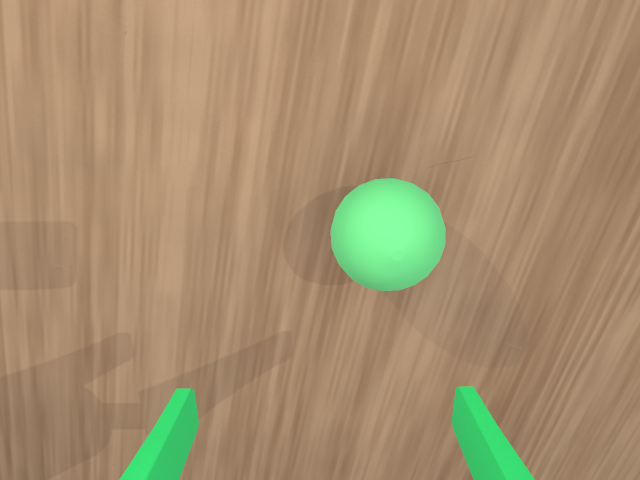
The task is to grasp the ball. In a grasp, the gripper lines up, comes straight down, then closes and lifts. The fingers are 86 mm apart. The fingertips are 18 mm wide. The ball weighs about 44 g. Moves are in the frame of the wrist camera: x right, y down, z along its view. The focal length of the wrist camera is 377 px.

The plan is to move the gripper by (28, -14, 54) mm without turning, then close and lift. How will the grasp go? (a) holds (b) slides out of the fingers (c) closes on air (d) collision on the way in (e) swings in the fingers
c
